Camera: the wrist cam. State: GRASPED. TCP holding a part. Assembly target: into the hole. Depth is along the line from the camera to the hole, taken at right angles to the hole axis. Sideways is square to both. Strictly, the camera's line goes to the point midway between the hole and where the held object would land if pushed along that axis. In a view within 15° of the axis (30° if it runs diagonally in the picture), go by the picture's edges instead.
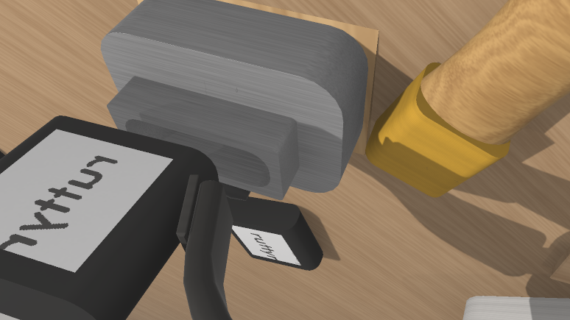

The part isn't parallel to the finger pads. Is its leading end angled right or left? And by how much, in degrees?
17 degrees right
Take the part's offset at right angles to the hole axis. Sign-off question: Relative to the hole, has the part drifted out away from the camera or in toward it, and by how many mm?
In toward the camera, 10 mm
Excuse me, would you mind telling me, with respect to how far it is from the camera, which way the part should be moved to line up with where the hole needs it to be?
Farther from the camera
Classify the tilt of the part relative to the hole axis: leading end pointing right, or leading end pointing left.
Right
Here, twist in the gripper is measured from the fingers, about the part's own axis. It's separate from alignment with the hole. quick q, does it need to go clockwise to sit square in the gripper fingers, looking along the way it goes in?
no
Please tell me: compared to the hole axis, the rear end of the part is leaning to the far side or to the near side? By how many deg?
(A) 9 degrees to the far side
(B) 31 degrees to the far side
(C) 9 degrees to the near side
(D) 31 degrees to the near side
C
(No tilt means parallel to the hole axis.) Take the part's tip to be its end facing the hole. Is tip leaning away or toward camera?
away
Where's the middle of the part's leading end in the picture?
(133, 155)
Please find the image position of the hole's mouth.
(196, 153)
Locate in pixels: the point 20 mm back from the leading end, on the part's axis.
(78, 212)
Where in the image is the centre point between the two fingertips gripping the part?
(84, 196)
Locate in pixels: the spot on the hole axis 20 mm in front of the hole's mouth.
(158, 207)
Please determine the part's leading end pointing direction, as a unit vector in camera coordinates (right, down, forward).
[0.29, -0.63, 0.72]
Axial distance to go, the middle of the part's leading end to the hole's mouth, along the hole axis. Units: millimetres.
16 mm
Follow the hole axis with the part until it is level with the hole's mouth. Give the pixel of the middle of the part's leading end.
(169, 111)
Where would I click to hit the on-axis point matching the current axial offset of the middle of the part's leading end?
(166, 196)
